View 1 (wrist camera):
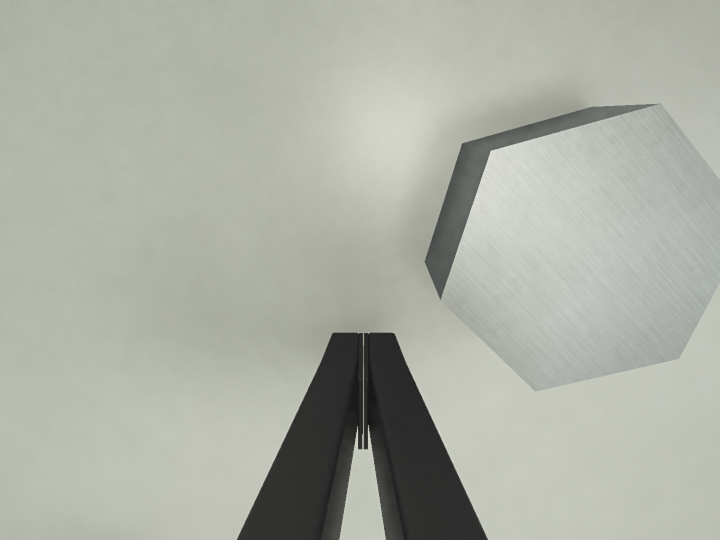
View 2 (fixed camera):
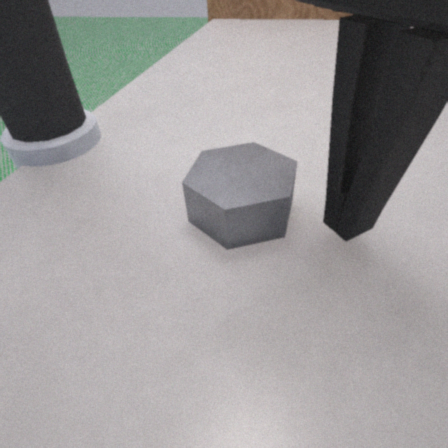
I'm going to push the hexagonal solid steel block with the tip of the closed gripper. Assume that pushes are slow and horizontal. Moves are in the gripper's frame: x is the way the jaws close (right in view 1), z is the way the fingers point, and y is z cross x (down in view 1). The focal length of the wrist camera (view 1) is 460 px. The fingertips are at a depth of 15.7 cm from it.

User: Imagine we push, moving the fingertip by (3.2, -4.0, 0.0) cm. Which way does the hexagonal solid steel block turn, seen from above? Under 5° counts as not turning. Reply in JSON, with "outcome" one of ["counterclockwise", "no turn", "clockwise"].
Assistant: {"outcome": "clockwise"}

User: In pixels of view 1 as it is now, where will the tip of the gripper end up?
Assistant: (465, 252)

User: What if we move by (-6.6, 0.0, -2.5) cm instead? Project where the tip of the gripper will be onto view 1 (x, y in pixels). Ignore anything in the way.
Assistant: (135, 406)
